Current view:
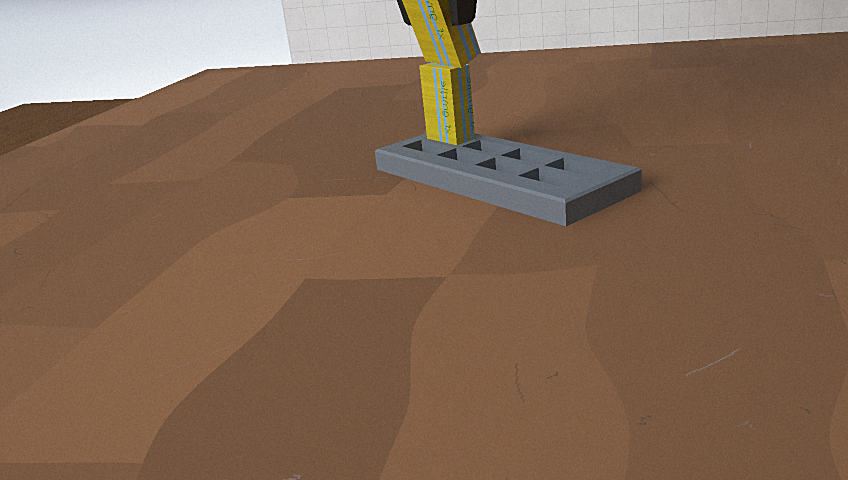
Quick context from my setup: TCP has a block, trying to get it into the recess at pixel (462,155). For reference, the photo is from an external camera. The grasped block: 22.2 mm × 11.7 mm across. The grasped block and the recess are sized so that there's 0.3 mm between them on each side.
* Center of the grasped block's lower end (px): (452, 57)
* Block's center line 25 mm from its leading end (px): (432, 1)
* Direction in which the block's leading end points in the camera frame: [0.33, 0.73, 0.59]
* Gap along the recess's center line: 46 mm
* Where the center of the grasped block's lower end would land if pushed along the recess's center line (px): (462, 164)
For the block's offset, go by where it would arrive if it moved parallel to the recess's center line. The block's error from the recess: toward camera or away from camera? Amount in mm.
Toward camera, 14 mm.
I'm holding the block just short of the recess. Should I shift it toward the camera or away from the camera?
I should shift it away from the camera.
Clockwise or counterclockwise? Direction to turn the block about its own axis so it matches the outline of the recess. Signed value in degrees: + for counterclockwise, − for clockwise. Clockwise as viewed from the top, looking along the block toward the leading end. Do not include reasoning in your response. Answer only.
0
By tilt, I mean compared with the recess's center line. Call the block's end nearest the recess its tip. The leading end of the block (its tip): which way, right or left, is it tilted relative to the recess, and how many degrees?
Right, 13°
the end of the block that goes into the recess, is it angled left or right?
right
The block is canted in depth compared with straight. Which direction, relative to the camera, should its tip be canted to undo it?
Toward the camera
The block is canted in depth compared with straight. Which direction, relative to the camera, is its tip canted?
Away from the camera
